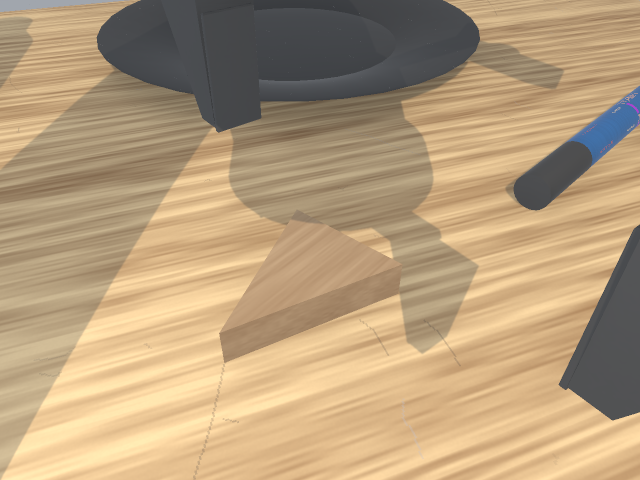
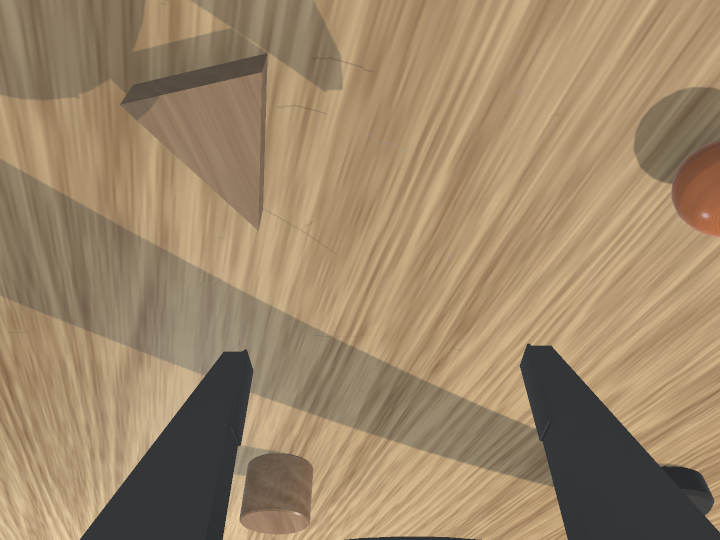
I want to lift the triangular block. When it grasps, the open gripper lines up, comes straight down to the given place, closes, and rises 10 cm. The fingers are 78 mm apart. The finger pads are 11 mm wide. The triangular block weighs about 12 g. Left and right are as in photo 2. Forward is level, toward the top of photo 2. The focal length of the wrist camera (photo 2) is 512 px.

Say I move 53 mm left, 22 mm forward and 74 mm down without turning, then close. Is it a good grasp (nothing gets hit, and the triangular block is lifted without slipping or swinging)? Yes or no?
Yes

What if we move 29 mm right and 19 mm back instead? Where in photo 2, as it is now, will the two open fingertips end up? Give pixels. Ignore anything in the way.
[351, 394] and [601, 389]

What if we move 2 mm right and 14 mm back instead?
[265, 386] and [520, 382]

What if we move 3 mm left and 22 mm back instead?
[252, 399] and [498, 395]

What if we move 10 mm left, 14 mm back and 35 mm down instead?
[243, 299] and [463, 295]

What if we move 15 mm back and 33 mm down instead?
[270, 307] and [491, 302]

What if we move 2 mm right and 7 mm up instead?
[253, 380] and [535, 375]
